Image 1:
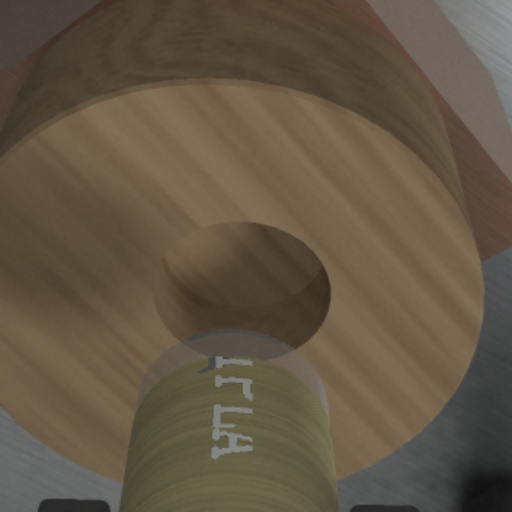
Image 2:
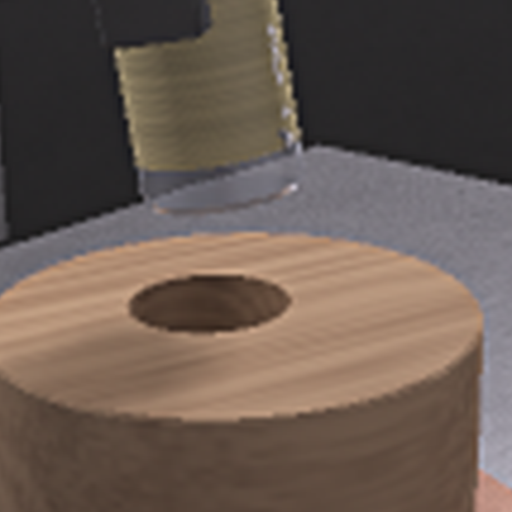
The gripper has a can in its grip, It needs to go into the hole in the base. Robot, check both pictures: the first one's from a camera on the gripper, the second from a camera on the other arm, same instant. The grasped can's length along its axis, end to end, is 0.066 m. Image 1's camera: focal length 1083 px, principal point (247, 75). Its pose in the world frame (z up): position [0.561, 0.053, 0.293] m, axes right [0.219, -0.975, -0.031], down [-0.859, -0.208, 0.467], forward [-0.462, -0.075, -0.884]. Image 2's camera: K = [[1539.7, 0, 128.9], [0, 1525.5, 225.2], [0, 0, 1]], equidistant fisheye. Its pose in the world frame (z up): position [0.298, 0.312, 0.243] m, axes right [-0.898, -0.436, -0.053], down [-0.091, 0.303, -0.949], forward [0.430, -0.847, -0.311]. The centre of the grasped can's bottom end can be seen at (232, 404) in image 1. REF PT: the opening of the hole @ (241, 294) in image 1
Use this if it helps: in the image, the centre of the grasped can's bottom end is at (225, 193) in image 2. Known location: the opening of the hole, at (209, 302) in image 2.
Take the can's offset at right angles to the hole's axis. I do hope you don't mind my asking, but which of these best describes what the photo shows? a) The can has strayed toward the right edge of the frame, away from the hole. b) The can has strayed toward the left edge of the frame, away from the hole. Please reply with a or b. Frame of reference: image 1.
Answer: b

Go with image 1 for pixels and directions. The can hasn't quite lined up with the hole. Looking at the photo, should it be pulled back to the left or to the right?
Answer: It should be pulled back to the right.

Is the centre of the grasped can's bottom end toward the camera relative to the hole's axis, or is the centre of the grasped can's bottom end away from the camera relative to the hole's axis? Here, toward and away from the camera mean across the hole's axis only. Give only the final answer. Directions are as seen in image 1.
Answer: Away

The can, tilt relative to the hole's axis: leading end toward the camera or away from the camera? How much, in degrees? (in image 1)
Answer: Away, 8 degrees

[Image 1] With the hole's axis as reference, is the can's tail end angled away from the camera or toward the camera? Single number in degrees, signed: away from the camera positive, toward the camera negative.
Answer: -8

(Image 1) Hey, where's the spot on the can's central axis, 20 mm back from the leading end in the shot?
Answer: (230, 481)

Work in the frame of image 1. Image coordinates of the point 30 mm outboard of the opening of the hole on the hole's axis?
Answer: (235, 406)

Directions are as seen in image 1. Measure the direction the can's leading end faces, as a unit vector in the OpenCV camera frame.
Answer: [0.00, -0.34, 0.94]

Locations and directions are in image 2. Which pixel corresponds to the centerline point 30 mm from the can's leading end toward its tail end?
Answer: (200, 55)

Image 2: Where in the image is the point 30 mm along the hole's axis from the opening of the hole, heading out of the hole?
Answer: (203, 170)

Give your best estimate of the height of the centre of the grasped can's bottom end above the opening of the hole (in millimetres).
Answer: 25.1 mm

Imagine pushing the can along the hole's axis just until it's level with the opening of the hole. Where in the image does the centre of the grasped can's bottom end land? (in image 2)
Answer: (229, 304)

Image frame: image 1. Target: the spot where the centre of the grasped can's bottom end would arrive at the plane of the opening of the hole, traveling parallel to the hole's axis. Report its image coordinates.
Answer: (237, 312)

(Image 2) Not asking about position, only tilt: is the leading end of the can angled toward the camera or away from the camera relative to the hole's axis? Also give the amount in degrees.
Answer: Toward, 3 degrees

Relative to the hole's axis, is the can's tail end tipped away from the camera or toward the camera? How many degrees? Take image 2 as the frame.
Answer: Away, 3 degrees

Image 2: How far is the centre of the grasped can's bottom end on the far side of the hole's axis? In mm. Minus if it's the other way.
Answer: -1.7

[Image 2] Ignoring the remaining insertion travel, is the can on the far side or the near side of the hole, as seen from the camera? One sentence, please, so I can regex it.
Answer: It is on the near side.

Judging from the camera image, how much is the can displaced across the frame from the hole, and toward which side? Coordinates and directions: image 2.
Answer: 4.3 mm toward the right

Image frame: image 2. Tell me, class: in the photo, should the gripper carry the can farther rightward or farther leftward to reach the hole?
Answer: It should carry it farther leftward.
